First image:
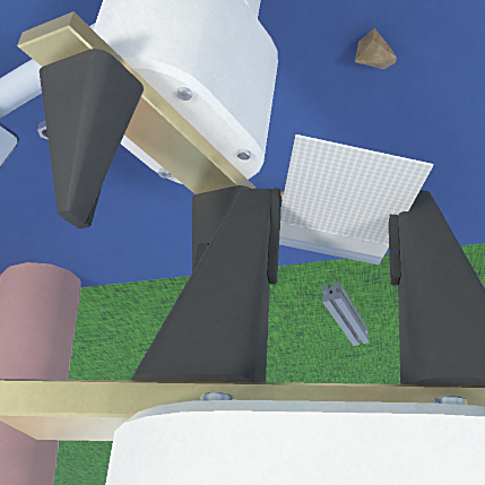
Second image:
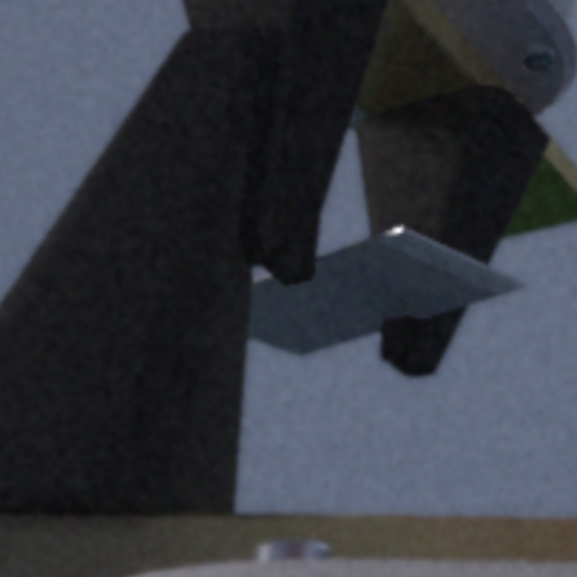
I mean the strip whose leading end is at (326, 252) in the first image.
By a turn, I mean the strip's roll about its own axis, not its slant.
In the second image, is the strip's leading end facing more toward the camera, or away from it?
toward

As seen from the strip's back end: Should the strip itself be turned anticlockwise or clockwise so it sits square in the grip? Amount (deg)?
anticlockwise, 8°
